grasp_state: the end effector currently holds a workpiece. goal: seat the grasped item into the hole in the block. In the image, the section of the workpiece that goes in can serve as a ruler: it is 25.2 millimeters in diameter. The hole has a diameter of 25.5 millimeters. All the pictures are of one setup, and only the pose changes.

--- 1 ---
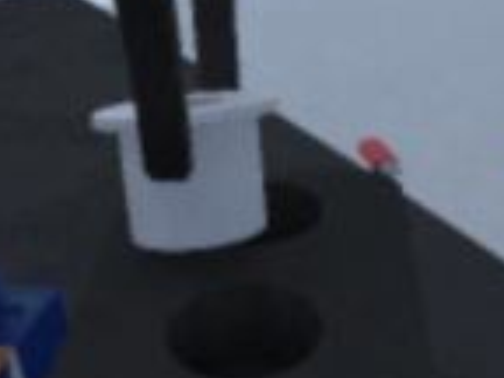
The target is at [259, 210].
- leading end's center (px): [199, 229]
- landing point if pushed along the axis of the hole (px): [201, 244]

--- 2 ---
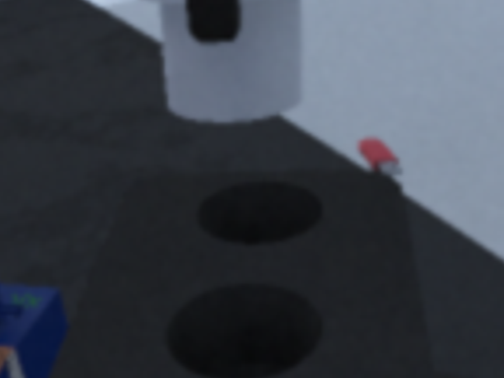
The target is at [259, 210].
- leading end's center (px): [236, 97]
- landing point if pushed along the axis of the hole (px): [245, 214]

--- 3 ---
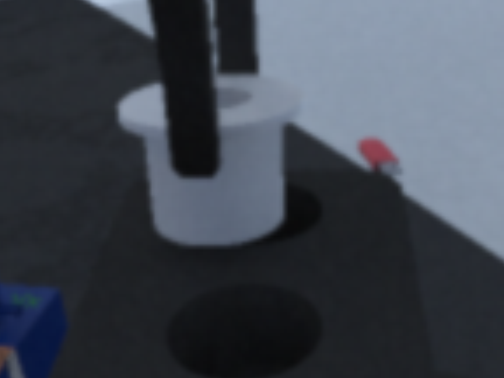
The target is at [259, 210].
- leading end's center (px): [219, 216]
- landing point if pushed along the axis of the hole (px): [220, 227]

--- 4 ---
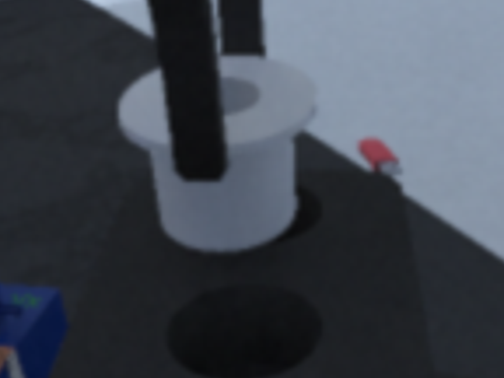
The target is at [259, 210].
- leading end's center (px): [227, 209]
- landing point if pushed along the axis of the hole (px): [230, 238]

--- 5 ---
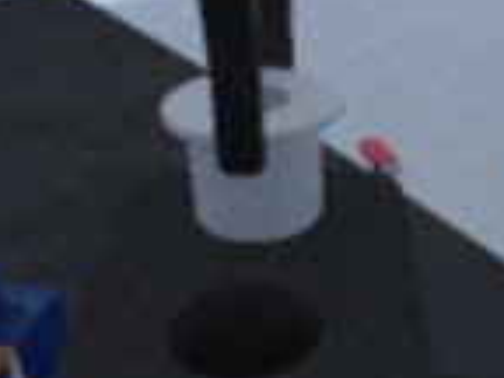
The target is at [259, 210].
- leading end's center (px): [259, 208]
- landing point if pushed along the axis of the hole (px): [259, 210]
